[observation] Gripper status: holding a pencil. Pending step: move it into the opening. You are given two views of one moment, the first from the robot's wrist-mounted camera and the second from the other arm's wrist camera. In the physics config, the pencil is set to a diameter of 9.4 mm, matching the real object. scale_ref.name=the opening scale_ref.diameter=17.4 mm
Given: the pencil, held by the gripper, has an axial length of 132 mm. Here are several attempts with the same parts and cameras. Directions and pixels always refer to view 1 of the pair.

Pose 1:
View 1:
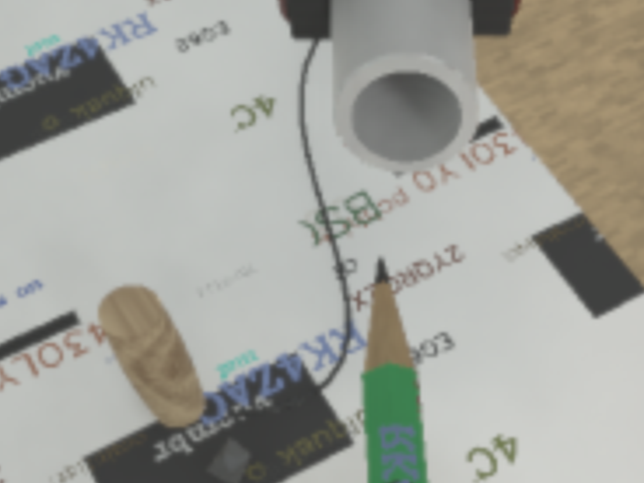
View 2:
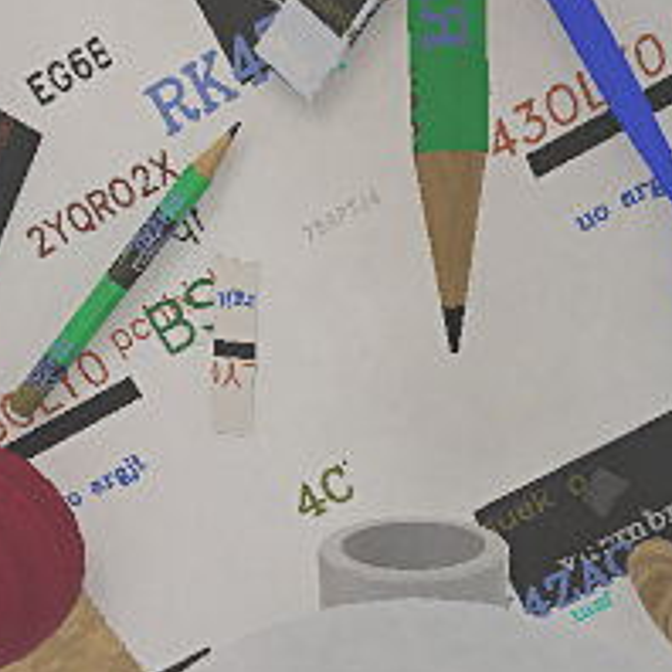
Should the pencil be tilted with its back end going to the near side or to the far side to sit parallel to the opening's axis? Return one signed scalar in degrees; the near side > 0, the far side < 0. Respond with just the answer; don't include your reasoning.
-0.2
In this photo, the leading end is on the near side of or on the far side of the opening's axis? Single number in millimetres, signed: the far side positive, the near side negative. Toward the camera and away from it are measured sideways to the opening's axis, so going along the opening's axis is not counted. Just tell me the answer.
5
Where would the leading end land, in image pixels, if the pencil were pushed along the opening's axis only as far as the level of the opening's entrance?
[376, 146]

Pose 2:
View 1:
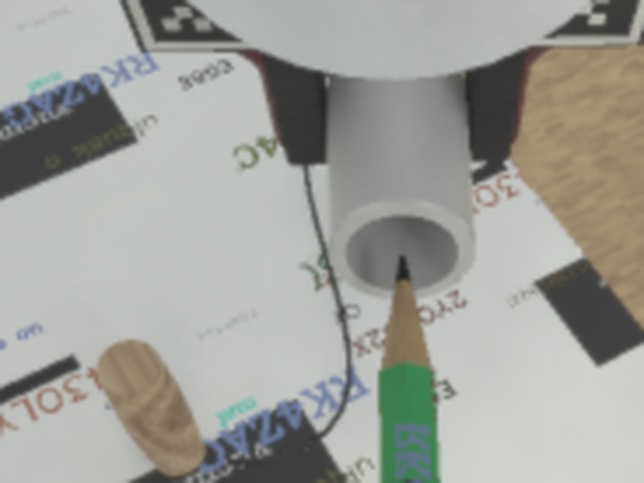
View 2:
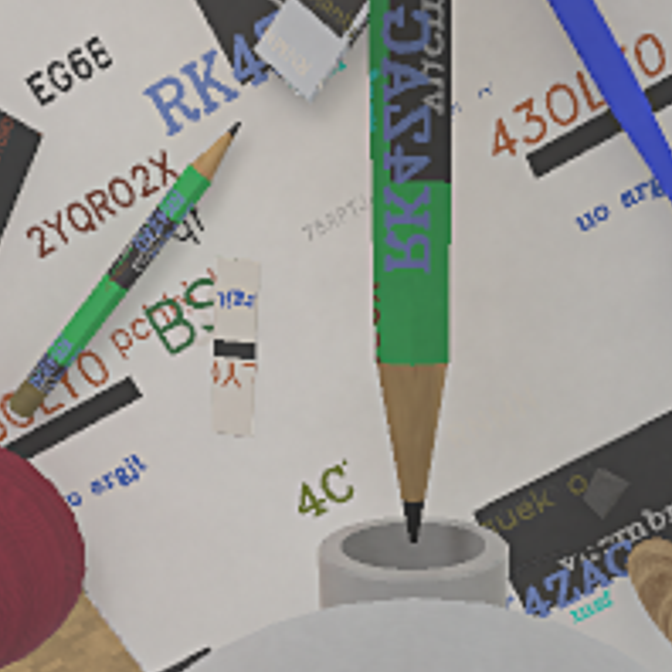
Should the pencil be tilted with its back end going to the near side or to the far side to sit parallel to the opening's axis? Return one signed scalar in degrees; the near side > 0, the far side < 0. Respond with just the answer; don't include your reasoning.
0.0
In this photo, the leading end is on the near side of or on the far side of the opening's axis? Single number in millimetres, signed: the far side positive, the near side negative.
0
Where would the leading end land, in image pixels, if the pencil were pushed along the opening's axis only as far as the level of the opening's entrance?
[402, 255]

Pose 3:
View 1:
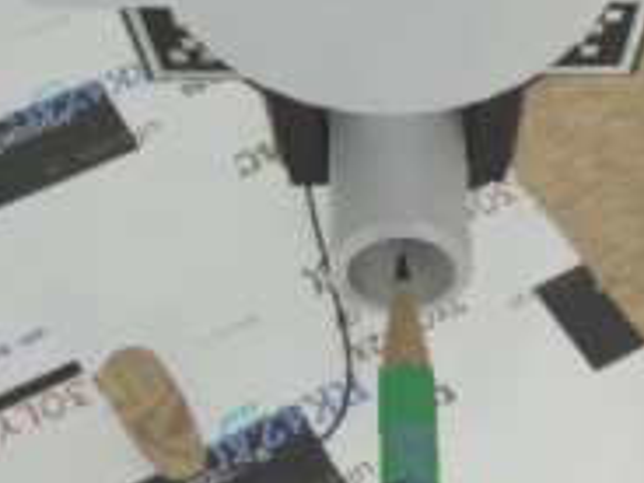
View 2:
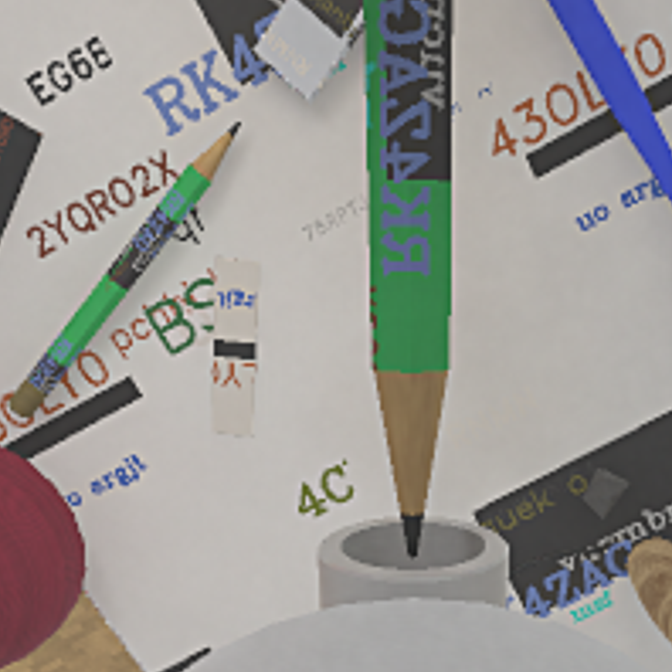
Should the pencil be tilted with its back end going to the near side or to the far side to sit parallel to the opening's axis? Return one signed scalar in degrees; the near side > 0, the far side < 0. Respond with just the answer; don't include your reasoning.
0.2
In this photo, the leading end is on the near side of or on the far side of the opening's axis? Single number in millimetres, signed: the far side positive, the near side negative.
-5
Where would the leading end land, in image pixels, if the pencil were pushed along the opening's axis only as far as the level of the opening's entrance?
[401, 255]

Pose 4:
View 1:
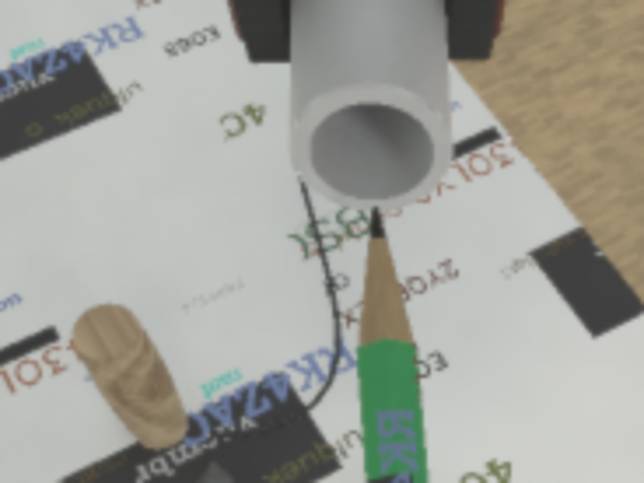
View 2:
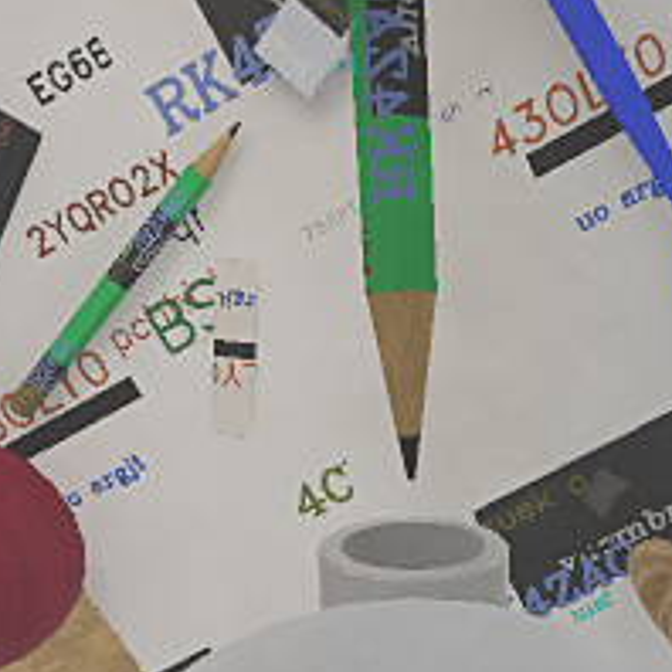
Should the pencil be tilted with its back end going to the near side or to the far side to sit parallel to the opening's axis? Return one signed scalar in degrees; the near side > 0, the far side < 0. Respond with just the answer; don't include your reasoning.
9.4
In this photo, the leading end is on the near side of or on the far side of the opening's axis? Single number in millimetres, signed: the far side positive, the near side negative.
2
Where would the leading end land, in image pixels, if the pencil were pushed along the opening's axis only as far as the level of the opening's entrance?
[374, 166]
